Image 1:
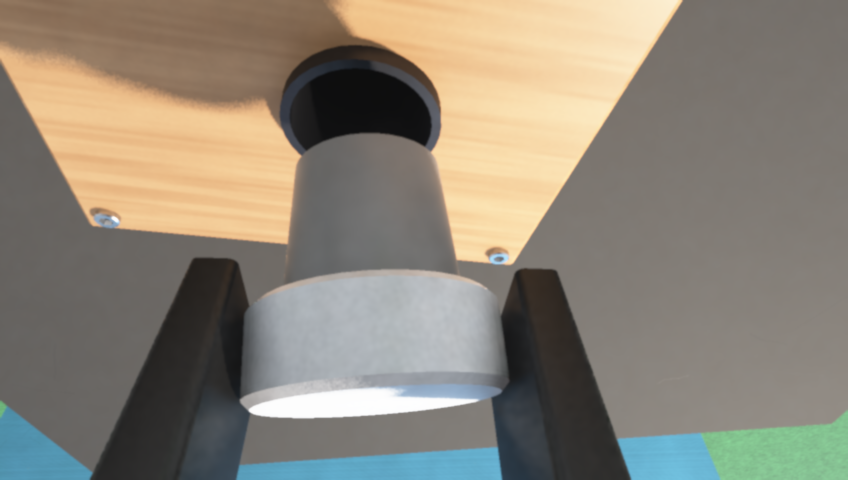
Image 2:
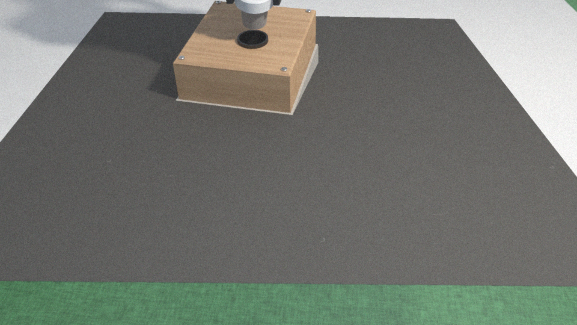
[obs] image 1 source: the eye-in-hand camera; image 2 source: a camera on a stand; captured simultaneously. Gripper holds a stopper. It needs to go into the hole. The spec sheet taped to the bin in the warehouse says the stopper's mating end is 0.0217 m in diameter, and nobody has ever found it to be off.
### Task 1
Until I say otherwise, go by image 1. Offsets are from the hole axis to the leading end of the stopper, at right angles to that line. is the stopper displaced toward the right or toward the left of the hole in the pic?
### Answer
toward the right
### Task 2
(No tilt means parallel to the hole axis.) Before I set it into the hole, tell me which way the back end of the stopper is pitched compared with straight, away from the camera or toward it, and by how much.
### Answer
Away from the camera by 11°
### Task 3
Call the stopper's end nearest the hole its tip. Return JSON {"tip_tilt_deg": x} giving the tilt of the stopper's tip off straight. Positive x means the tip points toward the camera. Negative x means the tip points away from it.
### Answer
{"tip_tilt_deg": 11}
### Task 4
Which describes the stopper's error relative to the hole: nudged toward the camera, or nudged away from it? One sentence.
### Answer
It's nudged toward the camera.
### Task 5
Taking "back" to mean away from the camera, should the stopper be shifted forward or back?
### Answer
back
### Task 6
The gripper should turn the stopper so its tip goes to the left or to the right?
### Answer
So the tip goes to the right.
